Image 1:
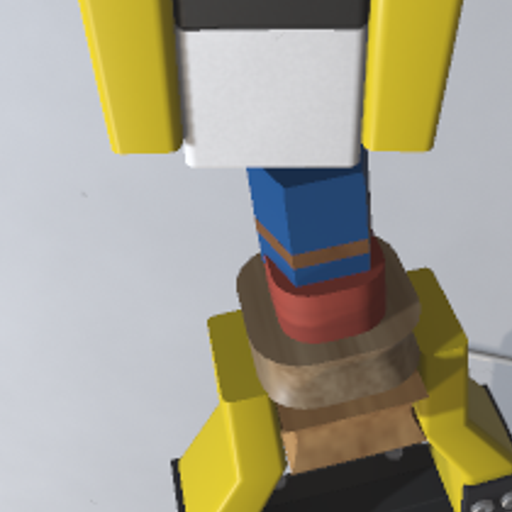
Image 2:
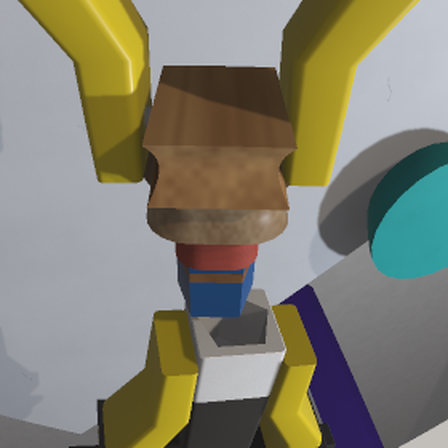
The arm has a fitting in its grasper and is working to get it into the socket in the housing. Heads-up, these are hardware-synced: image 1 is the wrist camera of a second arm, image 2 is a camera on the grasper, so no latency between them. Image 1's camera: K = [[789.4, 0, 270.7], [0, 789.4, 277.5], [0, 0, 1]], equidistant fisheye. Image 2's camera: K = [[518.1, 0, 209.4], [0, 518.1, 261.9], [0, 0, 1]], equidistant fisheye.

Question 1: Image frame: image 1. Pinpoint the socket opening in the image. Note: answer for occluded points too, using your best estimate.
[272, 121]
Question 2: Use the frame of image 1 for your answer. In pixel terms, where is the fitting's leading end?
[310, 151]
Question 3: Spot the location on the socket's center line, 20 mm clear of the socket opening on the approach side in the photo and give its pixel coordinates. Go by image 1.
[273, 223]
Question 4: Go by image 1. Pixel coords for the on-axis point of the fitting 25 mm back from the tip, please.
[322, 266]
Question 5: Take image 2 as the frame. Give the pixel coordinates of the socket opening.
[234, 320]
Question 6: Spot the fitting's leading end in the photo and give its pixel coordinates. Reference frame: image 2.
[215, 294]
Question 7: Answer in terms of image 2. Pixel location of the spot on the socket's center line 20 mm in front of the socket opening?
[246, 268]
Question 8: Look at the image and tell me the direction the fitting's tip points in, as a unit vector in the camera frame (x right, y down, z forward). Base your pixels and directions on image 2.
[-0.01, 0.75, 0.67]
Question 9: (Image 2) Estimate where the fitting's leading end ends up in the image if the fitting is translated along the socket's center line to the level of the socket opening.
[211, 313]
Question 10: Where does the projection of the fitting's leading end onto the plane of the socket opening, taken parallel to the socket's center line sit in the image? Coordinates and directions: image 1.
[311, 110]
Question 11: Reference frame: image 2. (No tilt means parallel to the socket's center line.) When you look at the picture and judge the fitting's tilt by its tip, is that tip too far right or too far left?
The tip is too far right.
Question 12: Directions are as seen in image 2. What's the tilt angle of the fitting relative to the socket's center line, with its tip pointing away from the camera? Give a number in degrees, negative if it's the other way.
2
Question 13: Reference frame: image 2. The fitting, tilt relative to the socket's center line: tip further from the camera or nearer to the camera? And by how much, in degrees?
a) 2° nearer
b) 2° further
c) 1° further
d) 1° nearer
b
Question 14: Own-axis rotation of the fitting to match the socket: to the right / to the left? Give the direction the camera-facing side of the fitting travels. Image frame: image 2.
right
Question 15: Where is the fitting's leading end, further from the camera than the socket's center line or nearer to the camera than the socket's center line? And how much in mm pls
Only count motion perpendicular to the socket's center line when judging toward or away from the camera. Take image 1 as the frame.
further, 3.3 mm
